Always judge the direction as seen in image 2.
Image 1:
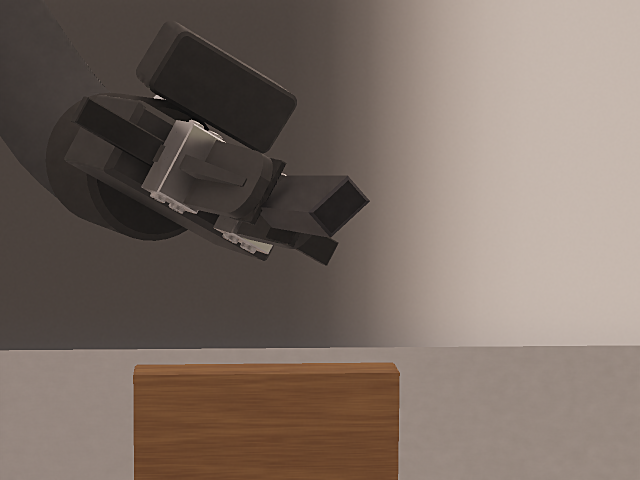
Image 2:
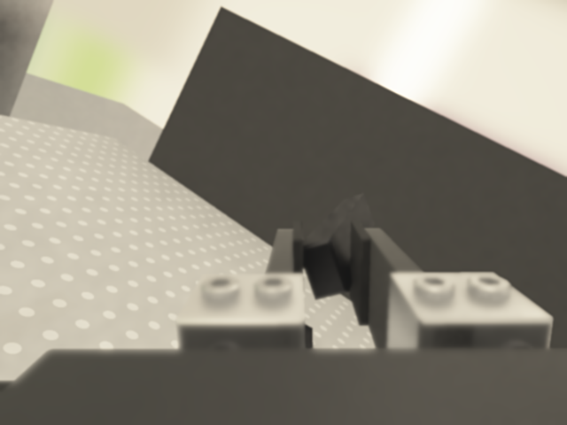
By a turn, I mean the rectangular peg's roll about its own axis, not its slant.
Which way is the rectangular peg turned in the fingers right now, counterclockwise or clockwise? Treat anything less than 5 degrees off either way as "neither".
counterclockwise
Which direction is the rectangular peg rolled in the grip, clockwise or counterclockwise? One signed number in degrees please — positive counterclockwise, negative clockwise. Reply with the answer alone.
19
